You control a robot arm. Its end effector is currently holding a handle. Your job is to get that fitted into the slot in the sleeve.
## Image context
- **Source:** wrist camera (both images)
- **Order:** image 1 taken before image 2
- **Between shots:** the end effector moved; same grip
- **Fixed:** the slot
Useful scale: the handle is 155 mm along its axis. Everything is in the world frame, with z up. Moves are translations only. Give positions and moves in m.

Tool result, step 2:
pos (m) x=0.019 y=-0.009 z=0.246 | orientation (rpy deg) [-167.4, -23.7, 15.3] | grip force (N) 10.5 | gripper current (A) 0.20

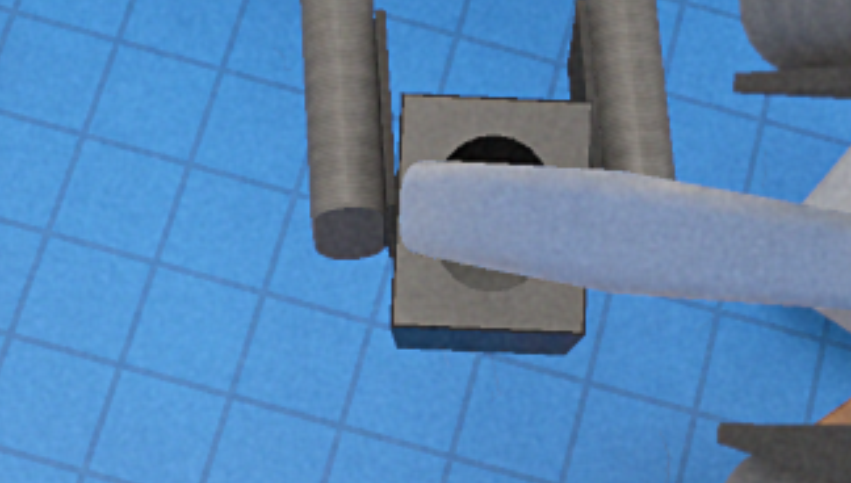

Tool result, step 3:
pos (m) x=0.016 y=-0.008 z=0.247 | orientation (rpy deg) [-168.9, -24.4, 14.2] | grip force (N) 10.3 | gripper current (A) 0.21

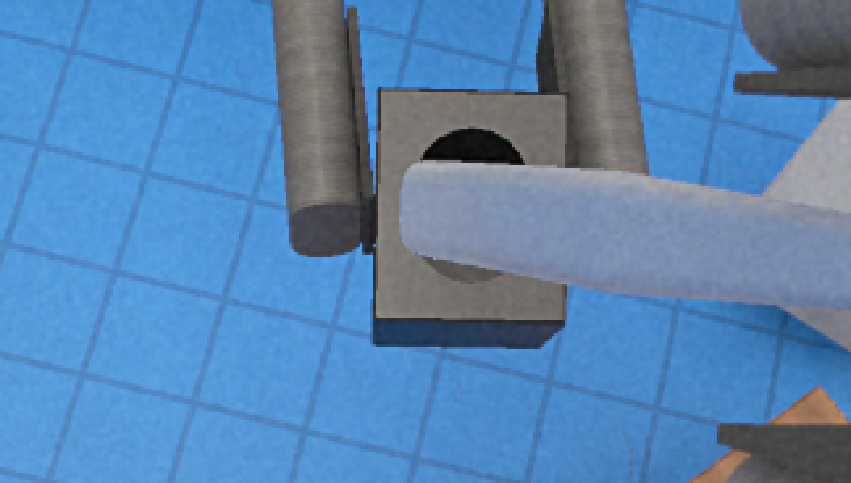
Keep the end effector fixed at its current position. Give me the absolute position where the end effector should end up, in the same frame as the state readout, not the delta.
x=0.016 y=-0.008 z=0.247
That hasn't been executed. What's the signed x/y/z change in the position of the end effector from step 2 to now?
x=-0.003 y=0.001 z=0.001
